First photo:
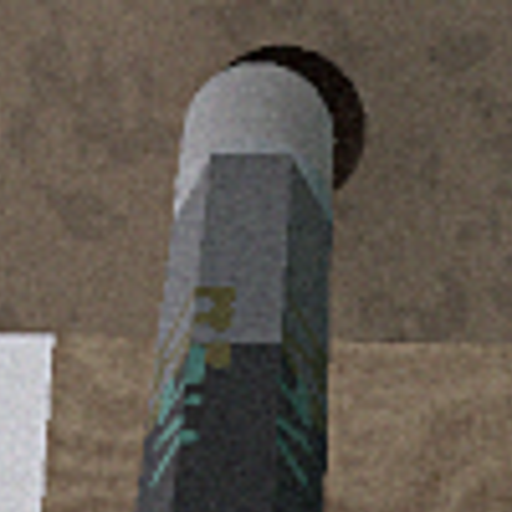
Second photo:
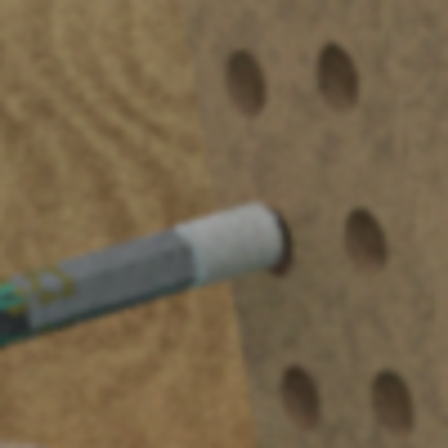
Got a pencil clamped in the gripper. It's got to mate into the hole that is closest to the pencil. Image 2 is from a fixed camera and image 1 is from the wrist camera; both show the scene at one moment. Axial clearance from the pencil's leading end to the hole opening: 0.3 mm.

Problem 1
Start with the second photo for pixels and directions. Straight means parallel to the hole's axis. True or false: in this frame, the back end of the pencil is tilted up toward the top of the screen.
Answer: False
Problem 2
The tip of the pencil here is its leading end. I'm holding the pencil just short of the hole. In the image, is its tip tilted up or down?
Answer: Up
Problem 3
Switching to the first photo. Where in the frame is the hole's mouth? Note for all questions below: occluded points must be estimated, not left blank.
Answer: (284, 127)
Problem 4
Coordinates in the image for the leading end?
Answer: (259, 131)
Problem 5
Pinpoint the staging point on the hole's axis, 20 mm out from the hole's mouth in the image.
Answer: (256, 269)
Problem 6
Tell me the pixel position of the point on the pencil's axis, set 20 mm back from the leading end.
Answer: (248, 274)
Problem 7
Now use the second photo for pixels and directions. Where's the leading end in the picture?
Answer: (268, 232)
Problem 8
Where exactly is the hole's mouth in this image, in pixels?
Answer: (273, 242)
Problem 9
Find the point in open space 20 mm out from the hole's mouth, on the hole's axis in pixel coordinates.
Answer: (136, 276)
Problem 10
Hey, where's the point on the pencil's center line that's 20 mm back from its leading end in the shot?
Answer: (132, 274)
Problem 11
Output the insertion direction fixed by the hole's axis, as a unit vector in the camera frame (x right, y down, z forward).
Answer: [0.77, -0.22, 0.60]
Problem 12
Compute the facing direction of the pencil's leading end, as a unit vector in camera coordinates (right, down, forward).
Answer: [0.76, -0.26, 0.59]
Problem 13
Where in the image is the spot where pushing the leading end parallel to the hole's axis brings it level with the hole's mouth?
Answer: (270, 231)
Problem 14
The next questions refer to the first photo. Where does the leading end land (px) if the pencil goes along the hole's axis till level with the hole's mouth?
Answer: (259, 130)
